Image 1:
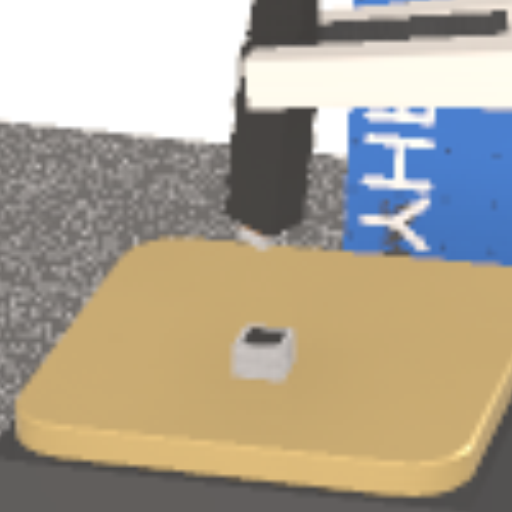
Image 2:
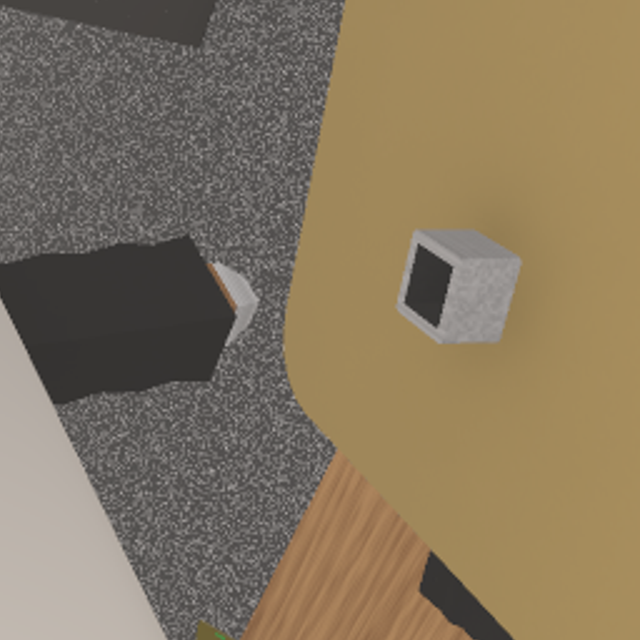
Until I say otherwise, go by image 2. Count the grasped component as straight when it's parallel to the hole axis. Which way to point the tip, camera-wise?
Toward the camera.
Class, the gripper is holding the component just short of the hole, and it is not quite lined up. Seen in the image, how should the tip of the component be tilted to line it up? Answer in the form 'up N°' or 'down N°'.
down 7°
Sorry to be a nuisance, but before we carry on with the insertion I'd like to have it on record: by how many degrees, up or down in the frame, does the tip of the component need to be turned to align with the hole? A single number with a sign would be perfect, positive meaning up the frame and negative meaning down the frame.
-7°
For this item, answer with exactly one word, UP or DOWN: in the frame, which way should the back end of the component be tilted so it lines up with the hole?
UP
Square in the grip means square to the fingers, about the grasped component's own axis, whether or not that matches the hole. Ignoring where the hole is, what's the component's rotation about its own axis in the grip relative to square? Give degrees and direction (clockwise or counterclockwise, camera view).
23° clockwise
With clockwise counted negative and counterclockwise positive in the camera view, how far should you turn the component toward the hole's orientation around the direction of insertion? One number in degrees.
+24°
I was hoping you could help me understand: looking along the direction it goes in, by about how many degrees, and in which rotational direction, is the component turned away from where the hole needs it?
24° clockwise
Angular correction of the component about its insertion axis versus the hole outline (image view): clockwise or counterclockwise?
counterclockwise
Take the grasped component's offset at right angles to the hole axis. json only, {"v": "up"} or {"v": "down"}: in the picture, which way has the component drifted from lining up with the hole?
{"v": "down"}
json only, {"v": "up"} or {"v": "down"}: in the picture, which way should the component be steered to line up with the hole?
{"v": "up"}
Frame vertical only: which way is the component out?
Toward the bottom
